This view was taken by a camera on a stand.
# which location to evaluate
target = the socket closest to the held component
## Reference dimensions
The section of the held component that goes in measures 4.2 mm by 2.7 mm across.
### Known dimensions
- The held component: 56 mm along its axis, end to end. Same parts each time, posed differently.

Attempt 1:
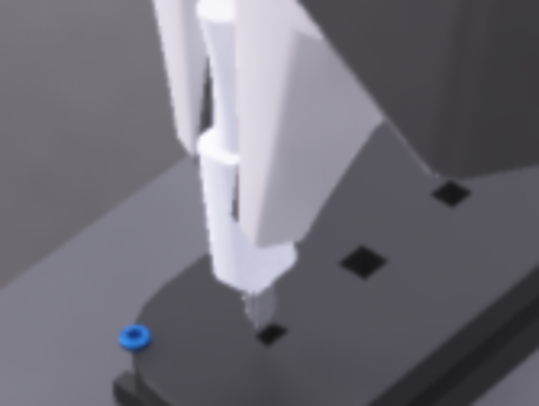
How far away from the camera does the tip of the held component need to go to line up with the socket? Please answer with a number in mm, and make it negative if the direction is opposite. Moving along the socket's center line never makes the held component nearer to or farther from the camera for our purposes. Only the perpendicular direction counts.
+1

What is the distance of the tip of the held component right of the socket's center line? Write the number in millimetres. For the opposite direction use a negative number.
-1
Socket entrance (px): (271, 334)

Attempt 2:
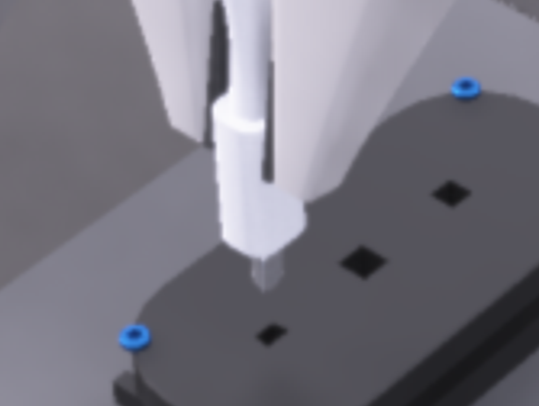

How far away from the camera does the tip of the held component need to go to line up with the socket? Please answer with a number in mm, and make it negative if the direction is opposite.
0

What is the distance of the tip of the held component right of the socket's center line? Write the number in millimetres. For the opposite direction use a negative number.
0
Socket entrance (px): (271, 334)

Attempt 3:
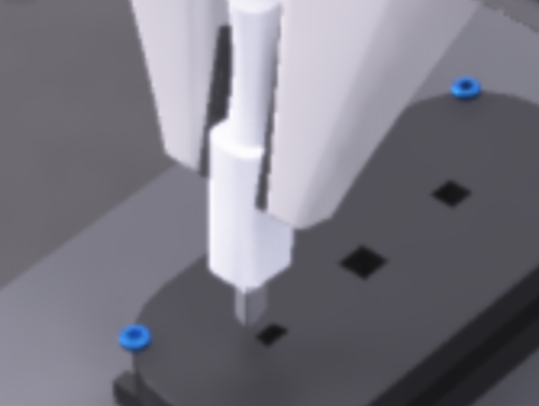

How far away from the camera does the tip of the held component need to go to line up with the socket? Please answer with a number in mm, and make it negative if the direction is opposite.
-1

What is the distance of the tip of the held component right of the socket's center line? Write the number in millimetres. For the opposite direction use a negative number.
-3
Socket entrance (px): (271, 334)

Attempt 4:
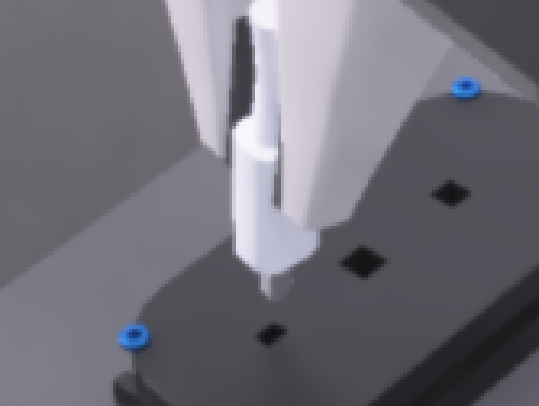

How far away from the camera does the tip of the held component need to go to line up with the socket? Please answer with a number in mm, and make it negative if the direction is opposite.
-3

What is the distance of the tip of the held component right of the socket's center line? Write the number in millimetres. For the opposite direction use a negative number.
+1
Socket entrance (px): (271, 334)

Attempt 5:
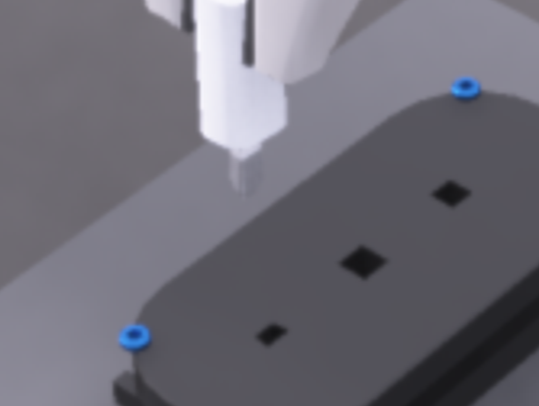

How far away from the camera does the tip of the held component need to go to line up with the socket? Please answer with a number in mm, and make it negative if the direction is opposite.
-2

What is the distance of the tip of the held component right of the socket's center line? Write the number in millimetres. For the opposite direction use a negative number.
-2
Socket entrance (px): (271, 334)

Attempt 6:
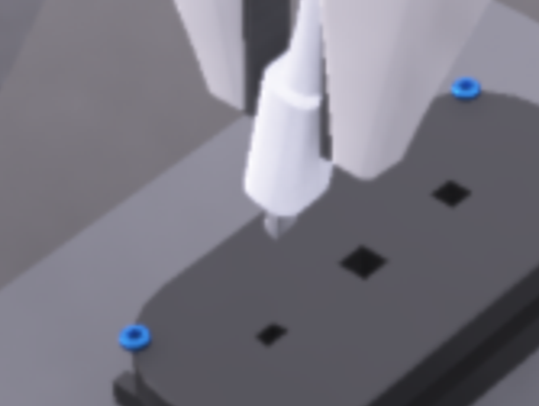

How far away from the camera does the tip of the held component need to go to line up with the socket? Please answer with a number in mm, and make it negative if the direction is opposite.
+2

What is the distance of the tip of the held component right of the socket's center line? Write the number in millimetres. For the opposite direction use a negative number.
+2
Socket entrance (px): (271, 334)

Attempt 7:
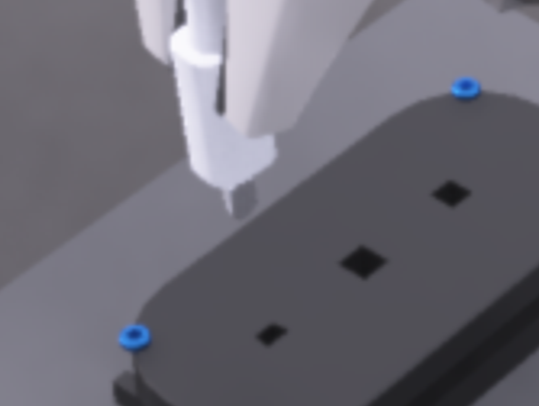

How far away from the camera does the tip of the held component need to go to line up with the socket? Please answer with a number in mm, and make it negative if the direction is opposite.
-3

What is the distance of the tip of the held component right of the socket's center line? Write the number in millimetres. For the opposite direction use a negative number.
-3
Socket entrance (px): (271, 334)

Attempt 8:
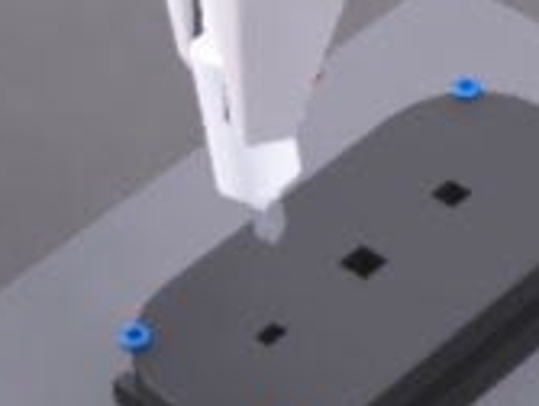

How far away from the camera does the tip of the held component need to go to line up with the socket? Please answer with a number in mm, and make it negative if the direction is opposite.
0

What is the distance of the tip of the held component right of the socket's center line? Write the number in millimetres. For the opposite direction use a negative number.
+1
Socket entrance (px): (271, 334)
